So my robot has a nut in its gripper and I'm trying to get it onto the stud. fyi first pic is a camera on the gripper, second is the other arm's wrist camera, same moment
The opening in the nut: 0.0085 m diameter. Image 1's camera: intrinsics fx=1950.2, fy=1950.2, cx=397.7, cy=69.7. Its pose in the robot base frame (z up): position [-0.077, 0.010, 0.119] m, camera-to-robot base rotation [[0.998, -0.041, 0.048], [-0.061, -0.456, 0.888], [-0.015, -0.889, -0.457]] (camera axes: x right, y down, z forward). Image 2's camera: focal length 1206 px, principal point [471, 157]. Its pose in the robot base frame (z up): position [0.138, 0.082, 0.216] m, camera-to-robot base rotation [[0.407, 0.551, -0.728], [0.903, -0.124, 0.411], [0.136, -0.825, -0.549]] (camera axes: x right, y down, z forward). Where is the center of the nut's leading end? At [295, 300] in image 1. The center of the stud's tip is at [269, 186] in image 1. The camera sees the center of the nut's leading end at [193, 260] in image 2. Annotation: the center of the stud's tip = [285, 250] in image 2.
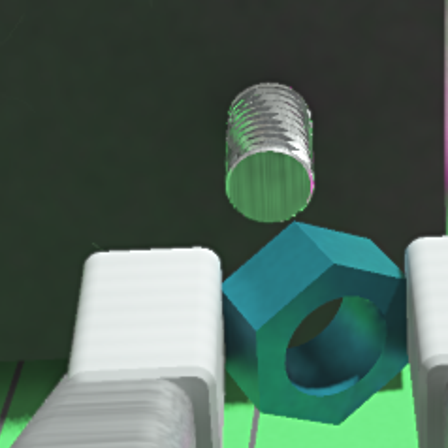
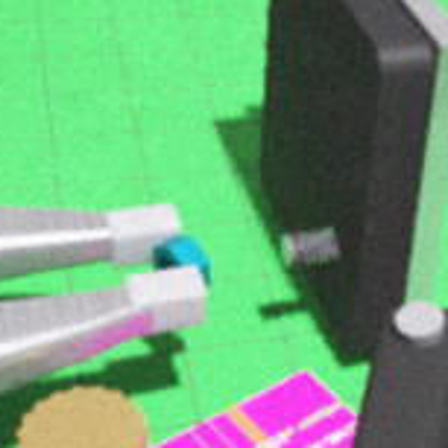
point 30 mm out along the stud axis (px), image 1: [270, 392]
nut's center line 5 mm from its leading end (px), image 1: [325, 334]
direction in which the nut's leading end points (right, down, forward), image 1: [-0.49, -0.41, 0.77]
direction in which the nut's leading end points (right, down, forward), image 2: [0.64, -0.36, 0.68]
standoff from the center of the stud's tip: 22.6 mm
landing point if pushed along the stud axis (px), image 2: [288, 245]
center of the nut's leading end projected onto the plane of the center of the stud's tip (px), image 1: [291, 155]
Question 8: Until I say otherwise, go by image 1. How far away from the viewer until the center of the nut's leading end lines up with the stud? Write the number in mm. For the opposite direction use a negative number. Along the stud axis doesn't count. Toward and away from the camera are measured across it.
3.1
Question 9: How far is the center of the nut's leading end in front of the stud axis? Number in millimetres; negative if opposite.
3.1
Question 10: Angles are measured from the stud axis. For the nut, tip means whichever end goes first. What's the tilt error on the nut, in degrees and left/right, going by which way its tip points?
26° left
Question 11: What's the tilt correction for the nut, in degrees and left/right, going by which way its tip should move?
26° right
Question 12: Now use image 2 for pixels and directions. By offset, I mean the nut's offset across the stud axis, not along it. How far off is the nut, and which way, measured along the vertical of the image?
1.0 mm toward the top
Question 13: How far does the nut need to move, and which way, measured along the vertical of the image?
1.0 mm toward the bottom
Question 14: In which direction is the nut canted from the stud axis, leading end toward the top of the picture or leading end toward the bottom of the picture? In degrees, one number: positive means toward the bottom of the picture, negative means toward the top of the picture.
-17
